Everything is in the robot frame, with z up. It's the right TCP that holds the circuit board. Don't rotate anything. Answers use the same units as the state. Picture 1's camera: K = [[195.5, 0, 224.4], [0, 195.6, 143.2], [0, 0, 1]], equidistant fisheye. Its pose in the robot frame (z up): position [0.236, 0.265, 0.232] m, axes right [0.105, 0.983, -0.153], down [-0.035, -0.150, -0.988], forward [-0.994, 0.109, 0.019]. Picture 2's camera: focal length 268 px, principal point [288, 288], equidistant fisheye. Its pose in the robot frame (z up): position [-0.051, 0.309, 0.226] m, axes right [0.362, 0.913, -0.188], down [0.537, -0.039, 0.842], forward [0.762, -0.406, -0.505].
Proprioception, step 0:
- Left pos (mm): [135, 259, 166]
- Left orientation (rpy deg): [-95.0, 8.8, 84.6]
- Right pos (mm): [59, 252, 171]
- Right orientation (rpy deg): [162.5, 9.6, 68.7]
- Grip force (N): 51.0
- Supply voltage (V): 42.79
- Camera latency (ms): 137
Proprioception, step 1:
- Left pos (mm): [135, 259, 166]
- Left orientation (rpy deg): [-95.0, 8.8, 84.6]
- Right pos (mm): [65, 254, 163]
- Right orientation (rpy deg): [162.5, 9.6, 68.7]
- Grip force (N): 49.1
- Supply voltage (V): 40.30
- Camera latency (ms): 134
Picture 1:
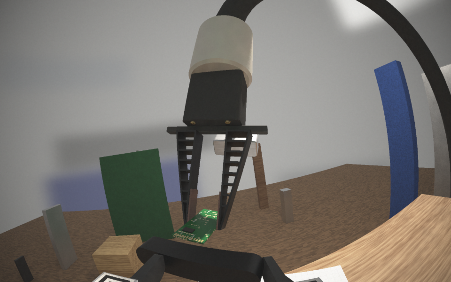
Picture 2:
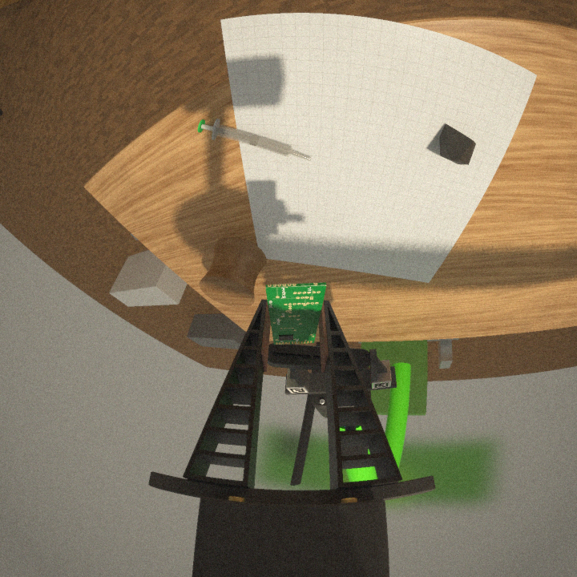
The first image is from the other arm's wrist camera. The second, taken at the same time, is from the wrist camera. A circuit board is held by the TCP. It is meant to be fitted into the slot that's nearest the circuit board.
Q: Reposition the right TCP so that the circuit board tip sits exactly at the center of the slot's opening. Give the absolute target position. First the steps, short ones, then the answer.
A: Now at [65, 254, 163]
Move by [17, -8, 3]
x: 65 + 17 = 82
y: 254 - 8 = 246
z: 163 + 3 = 166
Answer: [82, 246, 166]
